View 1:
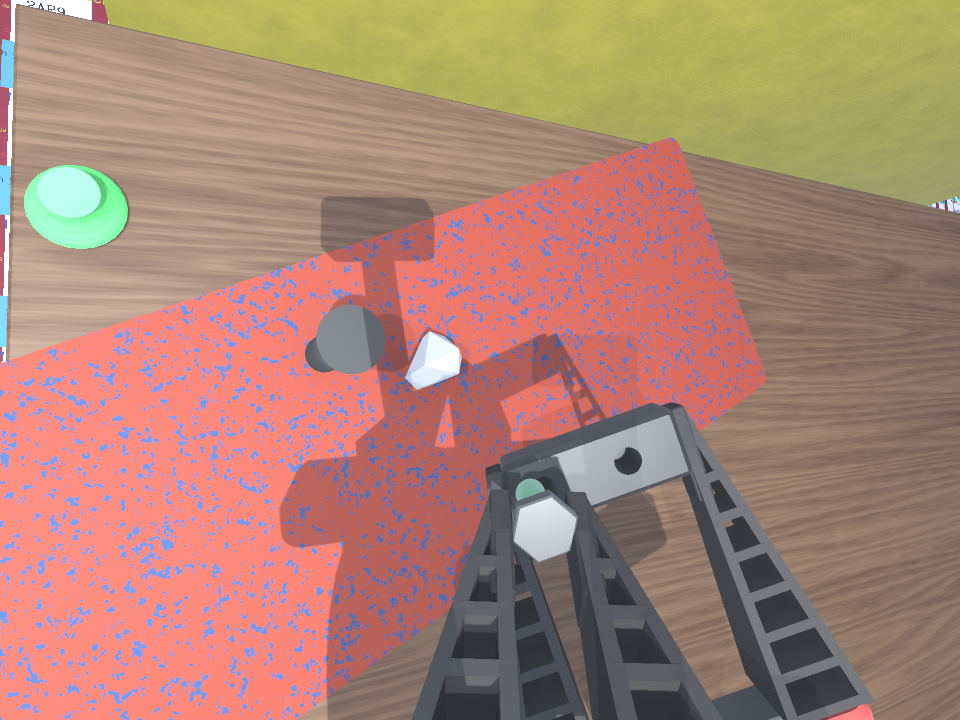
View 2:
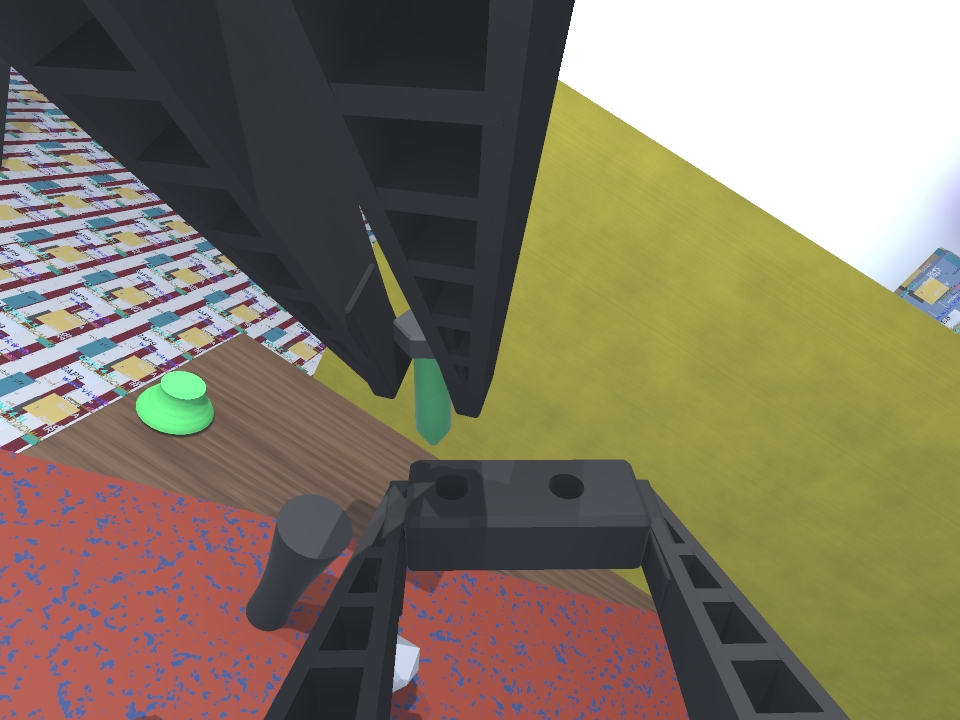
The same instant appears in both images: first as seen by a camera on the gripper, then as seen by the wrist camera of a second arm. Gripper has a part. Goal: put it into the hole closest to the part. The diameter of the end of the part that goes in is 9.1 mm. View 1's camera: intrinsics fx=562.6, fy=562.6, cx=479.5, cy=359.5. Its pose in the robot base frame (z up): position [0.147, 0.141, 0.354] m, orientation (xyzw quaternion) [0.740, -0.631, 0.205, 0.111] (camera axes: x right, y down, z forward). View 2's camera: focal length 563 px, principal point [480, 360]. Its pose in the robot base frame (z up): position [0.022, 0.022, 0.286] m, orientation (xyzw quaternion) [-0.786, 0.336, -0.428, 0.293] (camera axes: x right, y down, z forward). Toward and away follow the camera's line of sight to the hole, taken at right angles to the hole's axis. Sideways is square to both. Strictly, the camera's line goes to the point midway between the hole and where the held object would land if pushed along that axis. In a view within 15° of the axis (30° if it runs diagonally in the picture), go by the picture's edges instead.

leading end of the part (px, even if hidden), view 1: [528, 487]
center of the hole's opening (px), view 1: [544, 490]
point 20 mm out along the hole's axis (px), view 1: [552, 508]
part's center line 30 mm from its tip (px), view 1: [541, 521]
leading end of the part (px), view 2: [433, 442]
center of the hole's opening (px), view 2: [451, 486]
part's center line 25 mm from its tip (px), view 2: [433, 361]
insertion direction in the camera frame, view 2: [-0.02, 0.85, 0.52]
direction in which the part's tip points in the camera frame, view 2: [-0.04, 0.84, 0.55]
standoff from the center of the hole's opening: 10.2 mm
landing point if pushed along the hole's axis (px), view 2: [434, 471]
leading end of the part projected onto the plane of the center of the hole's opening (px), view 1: [525, 479]
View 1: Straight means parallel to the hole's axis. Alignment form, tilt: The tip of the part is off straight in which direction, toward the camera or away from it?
The tip is off straight by 2° toward the camera.
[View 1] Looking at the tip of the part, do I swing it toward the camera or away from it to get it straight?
Away
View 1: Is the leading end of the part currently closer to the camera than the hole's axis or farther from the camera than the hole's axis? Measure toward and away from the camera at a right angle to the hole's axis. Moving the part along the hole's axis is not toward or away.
closer
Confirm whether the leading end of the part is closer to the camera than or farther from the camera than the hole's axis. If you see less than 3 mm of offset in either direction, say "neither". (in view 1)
closer
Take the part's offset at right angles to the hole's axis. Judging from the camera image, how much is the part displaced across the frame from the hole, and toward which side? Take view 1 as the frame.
4.6 mm toward the left
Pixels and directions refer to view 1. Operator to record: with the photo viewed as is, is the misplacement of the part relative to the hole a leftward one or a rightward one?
Leftward
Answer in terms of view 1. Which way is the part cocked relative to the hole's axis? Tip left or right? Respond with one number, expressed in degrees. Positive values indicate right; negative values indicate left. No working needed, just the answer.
-1
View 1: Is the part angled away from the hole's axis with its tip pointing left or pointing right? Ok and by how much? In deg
left, 1 deg
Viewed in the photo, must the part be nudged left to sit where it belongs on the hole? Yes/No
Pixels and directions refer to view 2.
No
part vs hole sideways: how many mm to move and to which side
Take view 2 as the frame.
4.6 mm, right
